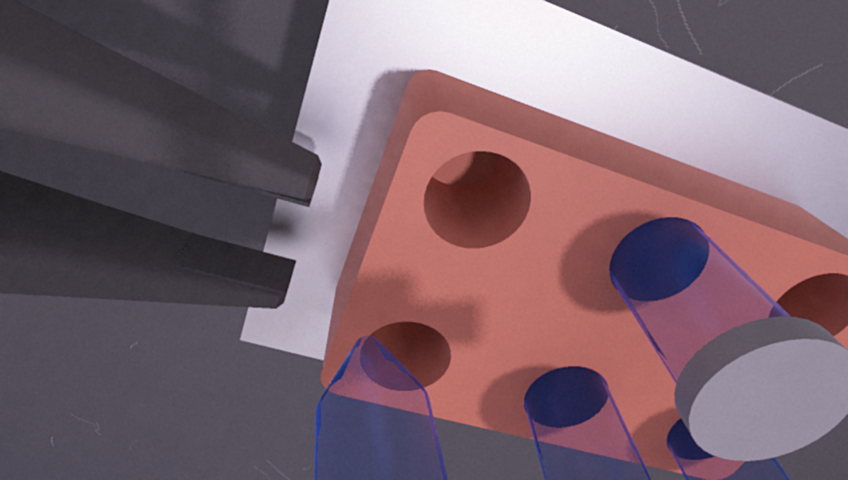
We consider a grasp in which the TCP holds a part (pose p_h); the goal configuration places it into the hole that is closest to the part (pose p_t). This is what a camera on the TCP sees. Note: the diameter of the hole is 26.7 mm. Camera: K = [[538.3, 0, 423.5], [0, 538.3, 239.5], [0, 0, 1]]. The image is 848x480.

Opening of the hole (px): [405, 357]
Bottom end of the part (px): [366, 345]
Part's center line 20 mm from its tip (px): [372, 400]
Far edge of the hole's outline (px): [404, 391]
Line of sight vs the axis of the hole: 42°
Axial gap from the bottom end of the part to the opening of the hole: 8.1 mm
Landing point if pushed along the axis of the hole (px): [368, 326]
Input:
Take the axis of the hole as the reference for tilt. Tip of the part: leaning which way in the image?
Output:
Left
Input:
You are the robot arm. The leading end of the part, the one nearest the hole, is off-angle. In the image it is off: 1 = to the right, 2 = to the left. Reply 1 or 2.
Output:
2
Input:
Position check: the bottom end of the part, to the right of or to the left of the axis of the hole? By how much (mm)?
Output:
10.8 mm left
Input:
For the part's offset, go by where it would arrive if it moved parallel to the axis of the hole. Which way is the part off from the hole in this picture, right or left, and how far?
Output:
Left, 10.8 mm
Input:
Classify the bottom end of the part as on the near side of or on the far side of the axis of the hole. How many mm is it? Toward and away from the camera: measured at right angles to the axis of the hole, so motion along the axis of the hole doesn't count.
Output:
11.5 mm to the near side
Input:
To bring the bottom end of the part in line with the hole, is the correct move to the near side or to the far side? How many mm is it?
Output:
11.5 mm to the far side
